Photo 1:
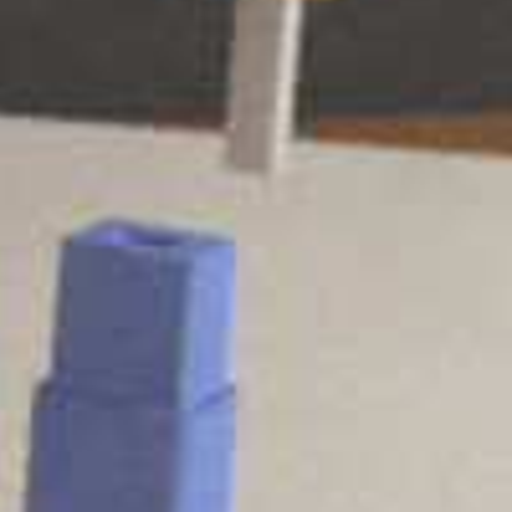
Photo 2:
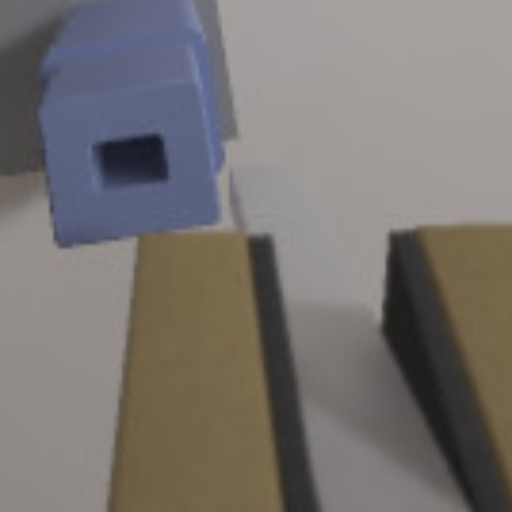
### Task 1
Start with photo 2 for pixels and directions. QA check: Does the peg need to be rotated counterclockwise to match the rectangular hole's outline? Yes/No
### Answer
Yes

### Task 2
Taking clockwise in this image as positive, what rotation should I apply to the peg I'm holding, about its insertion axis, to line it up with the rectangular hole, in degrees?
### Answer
-7°

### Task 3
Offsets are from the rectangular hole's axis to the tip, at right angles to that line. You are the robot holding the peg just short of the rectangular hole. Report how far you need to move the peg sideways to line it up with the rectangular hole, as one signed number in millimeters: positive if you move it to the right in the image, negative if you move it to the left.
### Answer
-13.9 mm

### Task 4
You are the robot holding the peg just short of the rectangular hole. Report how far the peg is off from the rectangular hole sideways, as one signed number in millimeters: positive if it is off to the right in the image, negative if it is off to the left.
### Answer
+13.9 mm

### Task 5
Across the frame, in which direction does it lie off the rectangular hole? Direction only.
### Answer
right
